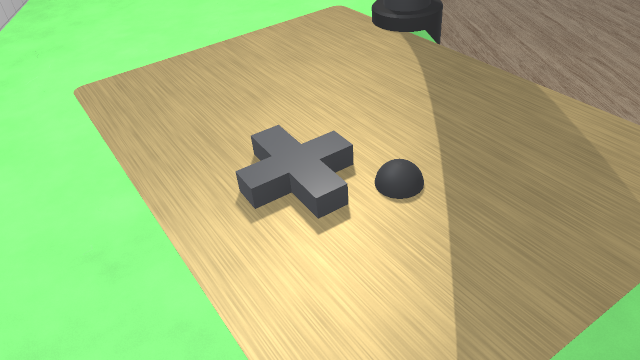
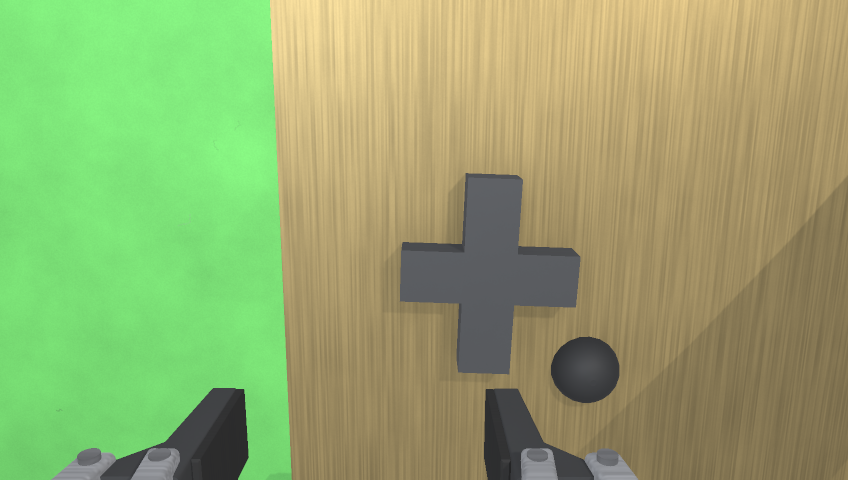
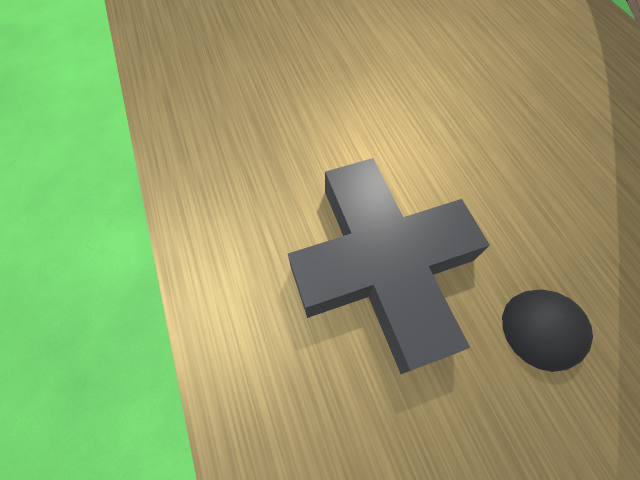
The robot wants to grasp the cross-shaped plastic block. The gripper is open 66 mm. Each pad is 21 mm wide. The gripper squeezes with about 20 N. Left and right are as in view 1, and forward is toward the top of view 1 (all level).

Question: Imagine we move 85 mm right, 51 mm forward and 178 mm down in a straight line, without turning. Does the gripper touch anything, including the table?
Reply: Yes.
